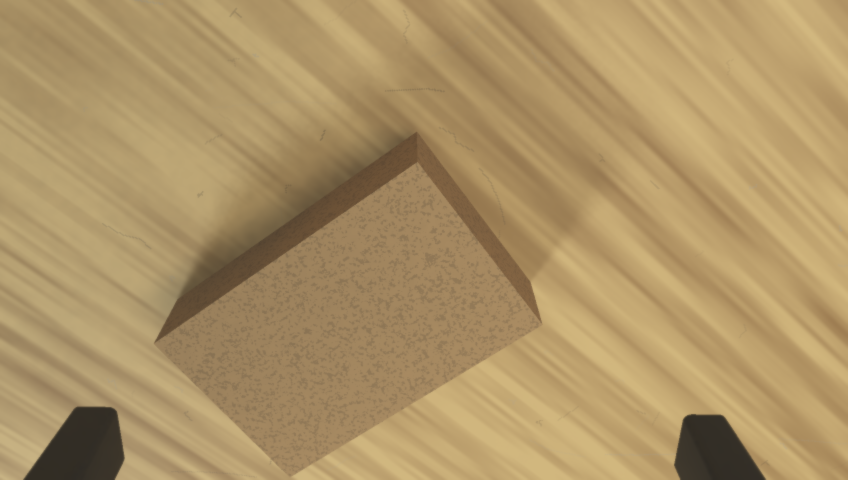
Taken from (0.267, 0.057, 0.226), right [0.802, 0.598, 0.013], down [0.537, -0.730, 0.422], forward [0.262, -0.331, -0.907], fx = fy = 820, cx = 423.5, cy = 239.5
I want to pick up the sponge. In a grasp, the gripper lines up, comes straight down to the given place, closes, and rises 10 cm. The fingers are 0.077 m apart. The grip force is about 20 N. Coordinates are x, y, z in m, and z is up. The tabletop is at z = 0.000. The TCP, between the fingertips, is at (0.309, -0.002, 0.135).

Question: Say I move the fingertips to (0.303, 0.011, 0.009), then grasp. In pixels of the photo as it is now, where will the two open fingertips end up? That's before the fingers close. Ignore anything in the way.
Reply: (273, 93) and (557, 99)

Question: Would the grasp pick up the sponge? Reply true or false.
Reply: false

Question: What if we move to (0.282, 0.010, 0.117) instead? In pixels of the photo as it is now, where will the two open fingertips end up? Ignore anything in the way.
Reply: (26, 212) and (562, 222)

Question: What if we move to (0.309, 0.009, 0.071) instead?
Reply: (245, 196) and (622, 203)
